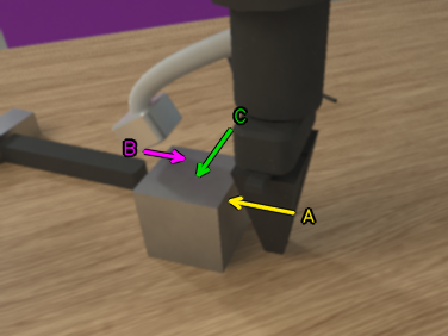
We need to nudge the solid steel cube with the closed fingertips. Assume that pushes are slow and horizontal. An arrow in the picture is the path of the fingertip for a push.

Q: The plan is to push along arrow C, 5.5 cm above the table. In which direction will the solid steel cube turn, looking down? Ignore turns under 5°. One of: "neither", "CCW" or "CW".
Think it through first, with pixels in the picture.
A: The push goes from (230, 130) to (198, 174).
In the picture, it goes mostly down.
The center of mass is at (197, 208). Projected to the push's height, it's at (193, 182).
The push's line passes through the center of mass.
Pushing down, through the center of mass, slides it with almost no turn.
Answer: neither
